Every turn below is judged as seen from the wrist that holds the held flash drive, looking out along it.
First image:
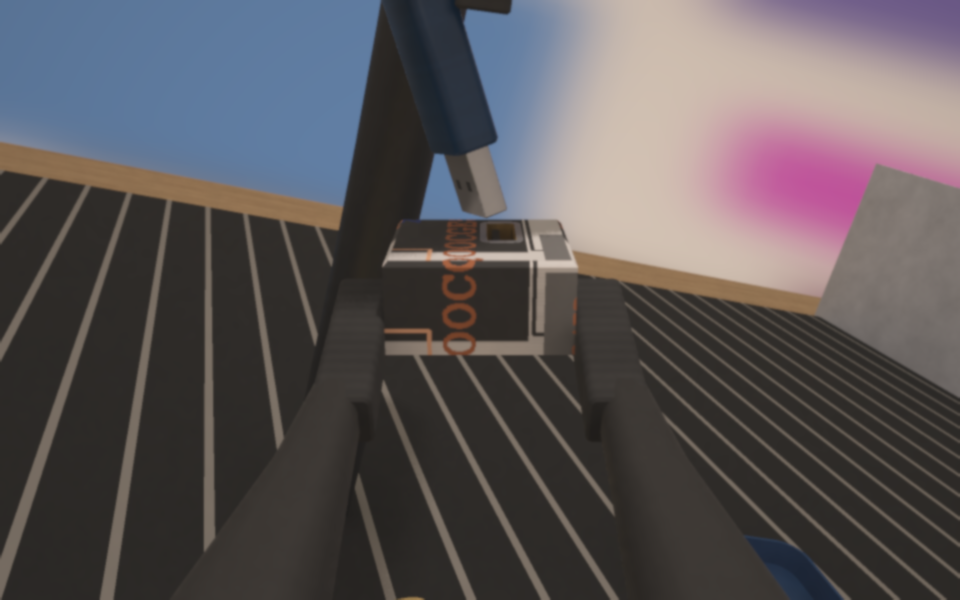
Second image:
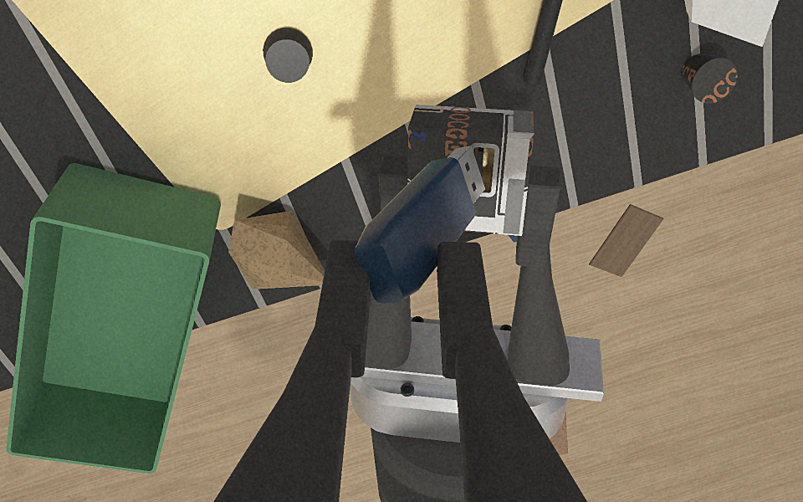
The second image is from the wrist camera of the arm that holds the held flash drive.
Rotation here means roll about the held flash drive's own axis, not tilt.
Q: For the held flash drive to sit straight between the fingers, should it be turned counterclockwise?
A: No
